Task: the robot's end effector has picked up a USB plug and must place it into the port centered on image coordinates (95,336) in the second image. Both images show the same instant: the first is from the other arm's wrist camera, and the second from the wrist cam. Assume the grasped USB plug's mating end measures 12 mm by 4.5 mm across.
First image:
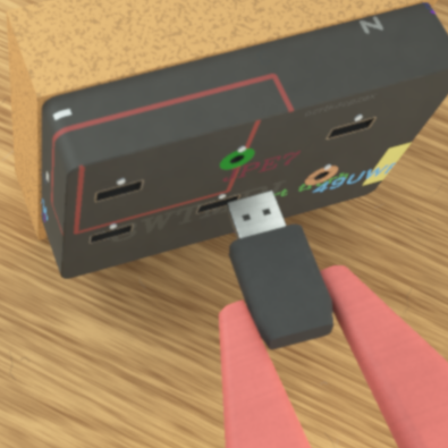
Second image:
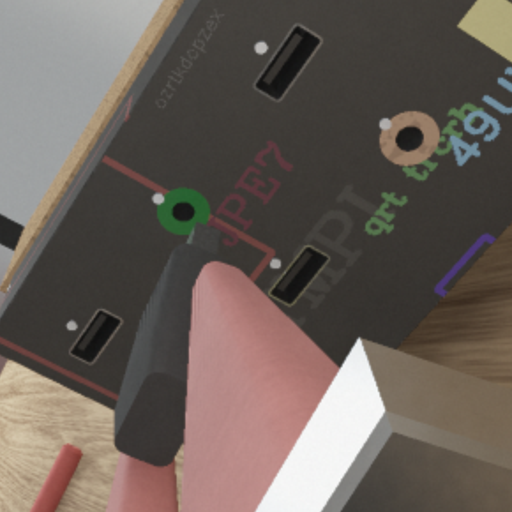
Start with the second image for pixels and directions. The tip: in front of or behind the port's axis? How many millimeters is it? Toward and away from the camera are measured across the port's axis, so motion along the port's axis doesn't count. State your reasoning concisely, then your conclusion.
The second image: tip at [195, 252], port at [95, 336]
The first image: tip at [249, 200], port at [119, 190]
Let g be the gap along the axis, d the offset away from the second image's camera, and s the offset to the right in the second image
s ≈ 16.2 mm
In the second image it looks -16.8 mm out along the axis: 0.61 g + 0.79 d - 0.06 s = -16.8
In the first image it looks 14.8 mm out along the axis: 0.9 g + 0.07 d + 0.42 s = 14.8
Solving: g = 11.1 mm, d = -28.6 mm
=> 28.6 mm in front
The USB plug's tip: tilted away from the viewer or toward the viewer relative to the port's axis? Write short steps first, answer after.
If it were straight, the USB plug would be seen about 31° from end-on
It's seen about 34° from end-on
Its tail end leans 34 - 31 = 3° away from the viewer, so its tip points toward the viewer
=> Toward
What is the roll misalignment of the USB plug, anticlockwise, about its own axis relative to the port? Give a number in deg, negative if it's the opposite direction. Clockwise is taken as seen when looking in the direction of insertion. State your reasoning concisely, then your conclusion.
Across its tip, its midline runs from [183, 247] to [207, 257]
Matched to the port, that would run from [184, 246] to [206, 259]
So it's rolled about 10° anticlockwise
=> +10
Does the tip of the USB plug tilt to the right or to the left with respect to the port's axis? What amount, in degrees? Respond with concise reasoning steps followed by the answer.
Tip at [195, 252]
30 mm back along its center line: [169, 371]
If it were straight, that would be at [193, 365]
The difference has a component of 22.4 px to the left
At about 7.29 px/mm, that's 22.4 / 7.29 = 3.1 mm
Its tail end leans asin(3.1 / 30) = 6° that way, so its tip points to the right
=> 6° right
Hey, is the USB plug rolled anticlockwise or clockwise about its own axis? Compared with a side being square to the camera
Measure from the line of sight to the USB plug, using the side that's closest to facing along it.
Clockwise
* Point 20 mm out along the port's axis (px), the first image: [145, 258]
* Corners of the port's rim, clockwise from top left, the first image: [96, 192], [142, 180], [140, 189], [95, 201]
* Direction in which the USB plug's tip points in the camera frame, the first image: [-0.21, -0.87, 0.45]
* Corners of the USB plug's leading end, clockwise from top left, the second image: [196, 220], [221, 230], [194, 283], [170, 274]
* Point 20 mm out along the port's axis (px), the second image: [81, 406]
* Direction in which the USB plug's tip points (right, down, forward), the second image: [0.14, -0.46, 0.88]
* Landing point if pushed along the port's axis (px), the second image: [196, 221]
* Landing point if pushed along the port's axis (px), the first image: [233, 165]
